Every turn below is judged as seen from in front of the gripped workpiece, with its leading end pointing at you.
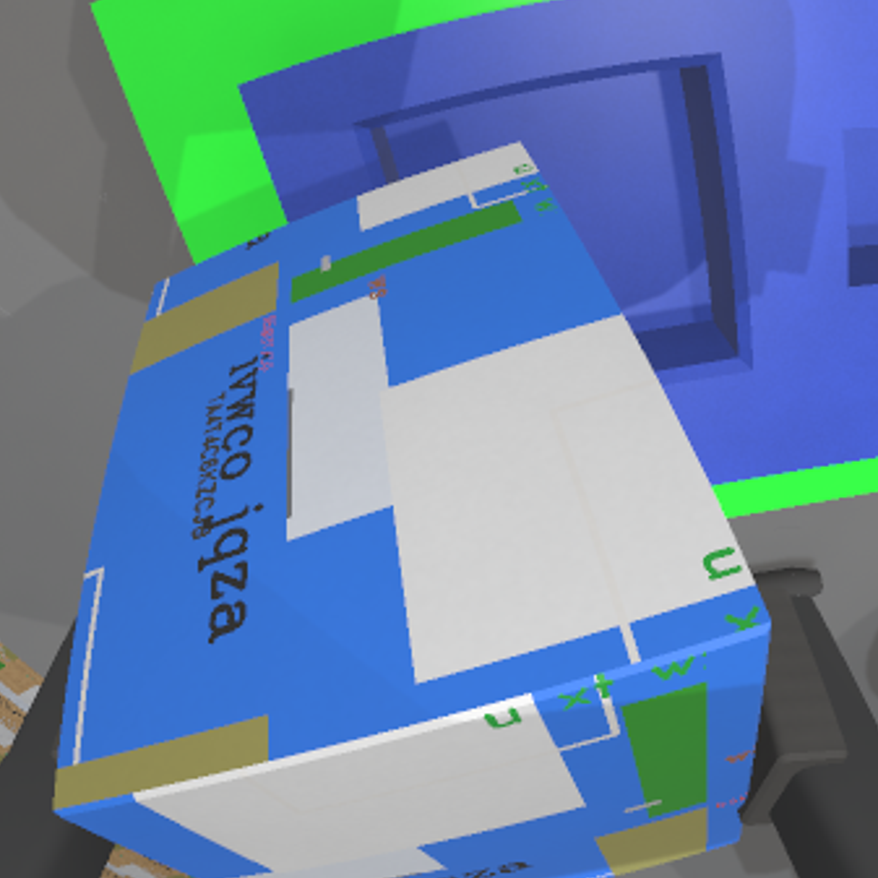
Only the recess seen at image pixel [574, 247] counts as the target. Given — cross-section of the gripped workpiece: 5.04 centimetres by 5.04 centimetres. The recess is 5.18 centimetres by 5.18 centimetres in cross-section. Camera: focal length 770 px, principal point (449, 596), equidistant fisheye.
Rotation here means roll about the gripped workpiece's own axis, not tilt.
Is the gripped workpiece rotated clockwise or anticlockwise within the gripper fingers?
Clockwise
